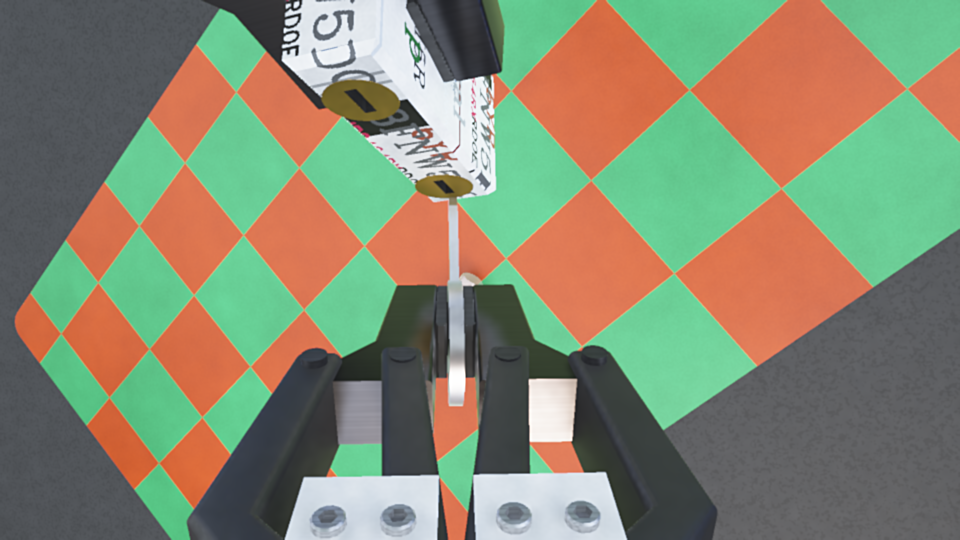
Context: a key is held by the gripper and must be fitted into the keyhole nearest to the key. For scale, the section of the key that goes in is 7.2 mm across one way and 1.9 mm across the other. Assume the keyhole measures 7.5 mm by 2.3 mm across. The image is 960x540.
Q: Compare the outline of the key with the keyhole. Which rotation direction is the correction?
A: Counterclockwise

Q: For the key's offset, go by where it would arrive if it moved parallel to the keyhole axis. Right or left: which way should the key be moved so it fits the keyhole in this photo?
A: left

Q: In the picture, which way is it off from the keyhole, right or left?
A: right

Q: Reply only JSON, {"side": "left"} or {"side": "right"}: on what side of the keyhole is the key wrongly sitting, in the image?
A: {"side": "right"}

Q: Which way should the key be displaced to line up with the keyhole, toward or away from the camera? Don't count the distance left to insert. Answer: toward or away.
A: toward

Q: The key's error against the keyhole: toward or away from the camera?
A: Away
